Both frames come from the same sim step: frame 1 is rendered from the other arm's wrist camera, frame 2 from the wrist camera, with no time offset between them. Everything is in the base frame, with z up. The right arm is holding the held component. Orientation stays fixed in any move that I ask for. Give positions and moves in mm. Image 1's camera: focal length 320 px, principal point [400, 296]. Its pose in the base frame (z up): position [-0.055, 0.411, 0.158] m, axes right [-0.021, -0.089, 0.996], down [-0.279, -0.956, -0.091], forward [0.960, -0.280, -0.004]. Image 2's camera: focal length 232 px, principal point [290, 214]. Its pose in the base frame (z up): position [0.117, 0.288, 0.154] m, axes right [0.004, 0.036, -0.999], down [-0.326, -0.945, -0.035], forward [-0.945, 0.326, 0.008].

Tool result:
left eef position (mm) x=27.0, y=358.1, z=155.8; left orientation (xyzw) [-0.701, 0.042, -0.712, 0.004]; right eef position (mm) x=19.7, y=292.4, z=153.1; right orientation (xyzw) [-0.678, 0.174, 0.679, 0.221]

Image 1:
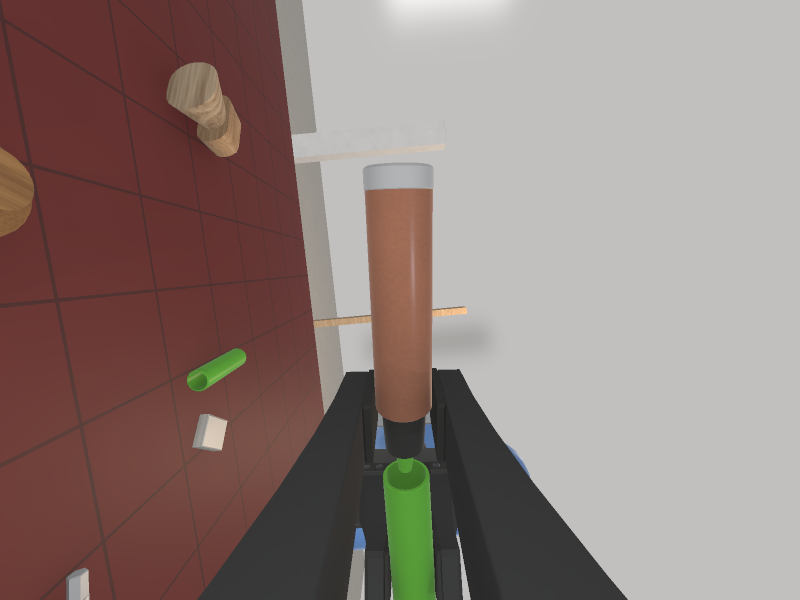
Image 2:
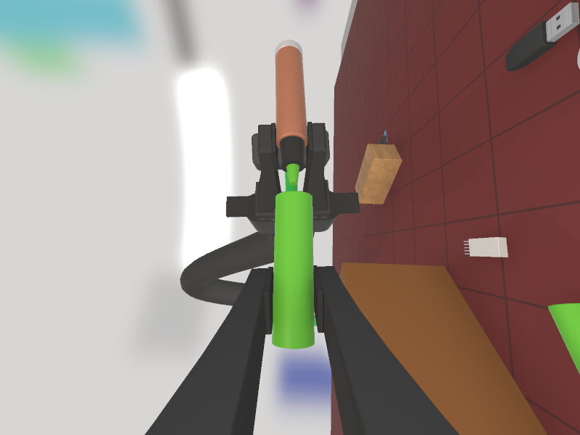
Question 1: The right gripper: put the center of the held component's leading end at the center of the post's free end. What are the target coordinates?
x=12.1, y=302.3, z=153.5
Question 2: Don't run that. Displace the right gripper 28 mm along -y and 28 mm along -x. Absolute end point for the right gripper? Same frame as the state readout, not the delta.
x=-8.3, y=264.4, z=153.1
